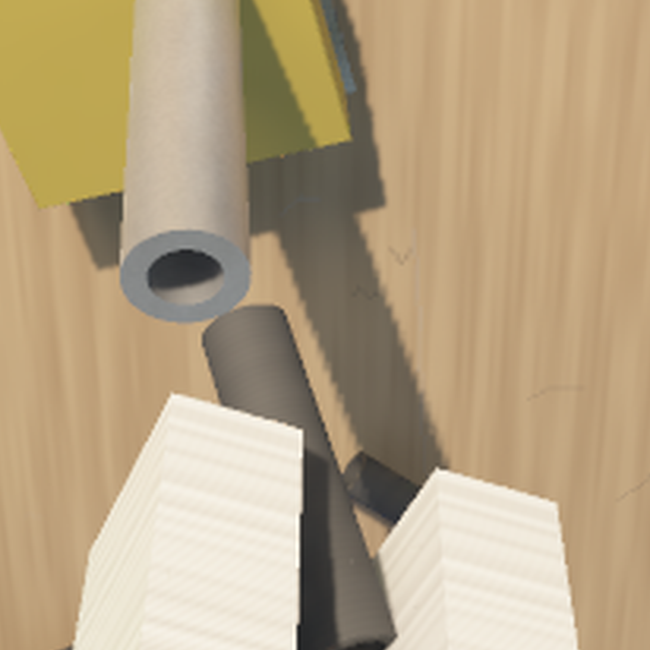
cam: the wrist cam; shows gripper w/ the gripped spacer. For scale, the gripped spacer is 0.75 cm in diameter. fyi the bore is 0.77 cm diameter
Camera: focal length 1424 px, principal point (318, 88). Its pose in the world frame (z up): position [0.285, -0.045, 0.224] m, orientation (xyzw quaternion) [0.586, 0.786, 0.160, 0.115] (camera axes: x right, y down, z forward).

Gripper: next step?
Swing the gripped spacer's rear end 14 degrees left and 12 degrees towards the camera, pivoting on its tip. Shift the gripped spacer 0.0052 m left and 0.0120 m away from the camera. Then guide it straight in.

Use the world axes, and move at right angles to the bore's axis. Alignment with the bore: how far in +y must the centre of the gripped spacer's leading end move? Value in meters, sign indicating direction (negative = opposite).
-0.0021

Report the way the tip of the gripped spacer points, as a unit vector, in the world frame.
[-0.35, -0.42, -0.84]

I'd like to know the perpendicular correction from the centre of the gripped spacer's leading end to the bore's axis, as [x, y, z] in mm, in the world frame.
[12.7, -2.1, -2.8]

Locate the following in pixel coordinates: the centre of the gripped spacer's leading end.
(244, 329)

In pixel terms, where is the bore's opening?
(185, 277)

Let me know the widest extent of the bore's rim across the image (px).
78

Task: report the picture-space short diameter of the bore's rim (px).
55

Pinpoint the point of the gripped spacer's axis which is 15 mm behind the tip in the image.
(297, 491)

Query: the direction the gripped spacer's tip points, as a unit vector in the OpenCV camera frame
[-0.31, -0.74, 0.60]

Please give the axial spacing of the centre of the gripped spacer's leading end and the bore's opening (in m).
0.0181

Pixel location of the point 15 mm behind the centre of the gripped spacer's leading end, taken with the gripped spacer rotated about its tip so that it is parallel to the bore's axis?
(249, 476)

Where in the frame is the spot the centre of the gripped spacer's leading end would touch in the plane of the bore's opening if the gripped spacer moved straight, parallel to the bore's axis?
(238, 185)
